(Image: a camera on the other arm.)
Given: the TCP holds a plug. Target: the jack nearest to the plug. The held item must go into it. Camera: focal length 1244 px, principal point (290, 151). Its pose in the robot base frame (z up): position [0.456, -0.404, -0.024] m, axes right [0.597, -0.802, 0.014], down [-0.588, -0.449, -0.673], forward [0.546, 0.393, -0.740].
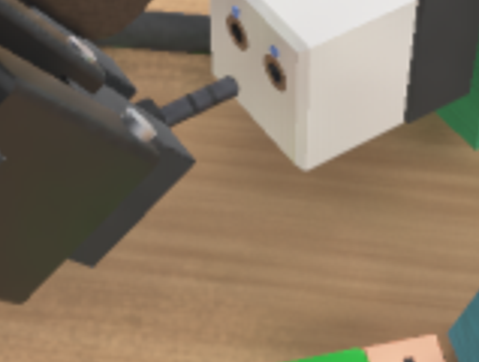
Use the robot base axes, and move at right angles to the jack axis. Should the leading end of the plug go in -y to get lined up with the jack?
No

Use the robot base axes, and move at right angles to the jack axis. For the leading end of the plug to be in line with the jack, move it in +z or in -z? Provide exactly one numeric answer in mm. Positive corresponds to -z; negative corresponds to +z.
2.7

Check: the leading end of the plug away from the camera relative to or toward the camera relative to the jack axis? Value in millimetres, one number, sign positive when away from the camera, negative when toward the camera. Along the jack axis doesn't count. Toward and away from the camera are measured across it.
-2.7

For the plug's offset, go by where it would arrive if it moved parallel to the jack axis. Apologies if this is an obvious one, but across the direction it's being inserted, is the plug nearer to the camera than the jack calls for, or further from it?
nearer
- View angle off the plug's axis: 69°
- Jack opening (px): (275, 72)

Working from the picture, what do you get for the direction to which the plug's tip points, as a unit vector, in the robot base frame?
[0.95, -0.33, 0.01]

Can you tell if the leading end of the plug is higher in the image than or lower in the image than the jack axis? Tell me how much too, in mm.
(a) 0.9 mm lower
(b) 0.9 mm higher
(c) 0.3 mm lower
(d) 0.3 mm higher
b
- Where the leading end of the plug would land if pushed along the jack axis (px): (279, 64)

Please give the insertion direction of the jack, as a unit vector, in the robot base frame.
[0.94, -0.33, 0.00]
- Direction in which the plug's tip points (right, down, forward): [0.83, -0.42, 0.38]
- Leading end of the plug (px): (235, 84)
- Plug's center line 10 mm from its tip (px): (180, 110)
